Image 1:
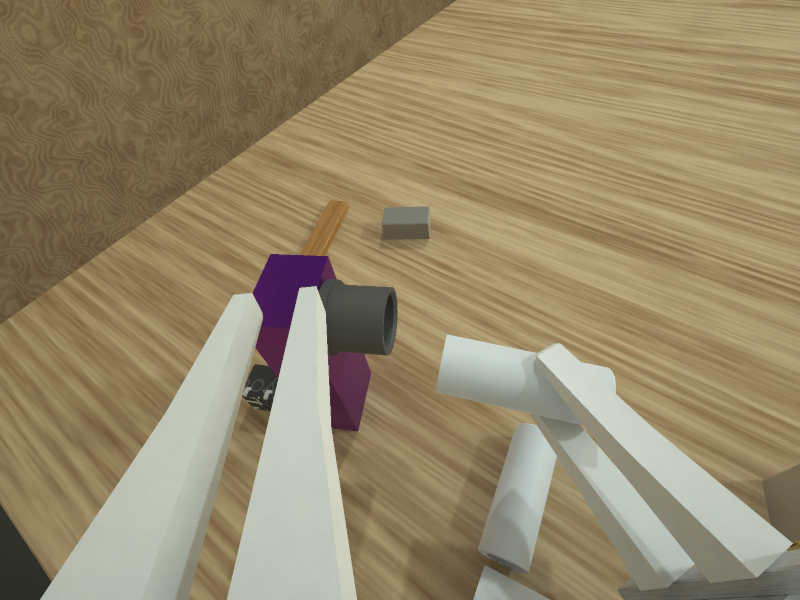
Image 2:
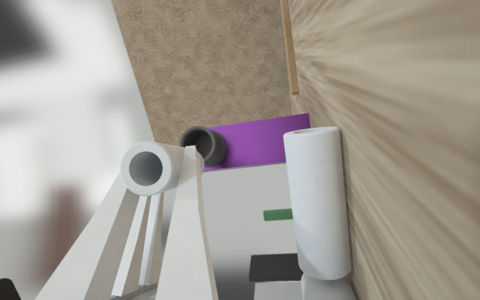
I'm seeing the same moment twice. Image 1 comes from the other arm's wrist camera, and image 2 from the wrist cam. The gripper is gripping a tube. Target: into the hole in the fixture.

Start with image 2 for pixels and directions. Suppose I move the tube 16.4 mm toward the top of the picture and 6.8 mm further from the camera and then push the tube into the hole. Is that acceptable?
No. Tilt the tube's tail end 2° toward the top of the picture and 8° further from the camera, pivoting on its tip. Then make that move, and push it straight in.

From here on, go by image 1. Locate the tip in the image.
(441, 363)

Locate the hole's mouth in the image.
(390, 321)

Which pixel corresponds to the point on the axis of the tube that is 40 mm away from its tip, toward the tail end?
(543, 385)

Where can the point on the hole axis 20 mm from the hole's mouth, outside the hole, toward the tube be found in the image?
(436, 324)

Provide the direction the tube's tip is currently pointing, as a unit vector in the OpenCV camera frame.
[-0.97, -0.19, 0.13]

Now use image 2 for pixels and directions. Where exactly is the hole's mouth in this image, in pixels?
(197, 144)

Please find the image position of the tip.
(187, 165)

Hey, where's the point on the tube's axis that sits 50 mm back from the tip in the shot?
(158, 167)

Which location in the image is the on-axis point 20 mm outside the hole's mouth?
(186, 140)

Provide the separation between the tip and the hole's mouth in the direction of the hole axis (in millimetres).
23.8 mm

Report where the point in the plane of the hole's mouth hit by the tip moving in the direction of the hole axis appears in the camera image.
(199, 166)

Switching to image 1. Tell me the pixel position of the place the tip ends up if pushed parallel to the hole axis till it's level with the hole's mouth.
(383, 358)

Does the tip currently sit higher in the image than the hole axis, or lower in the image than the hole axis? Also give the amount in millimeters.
lower, 15.7 mm

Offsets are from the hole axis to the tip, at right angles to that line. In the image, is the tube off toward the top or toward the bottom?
Bottom
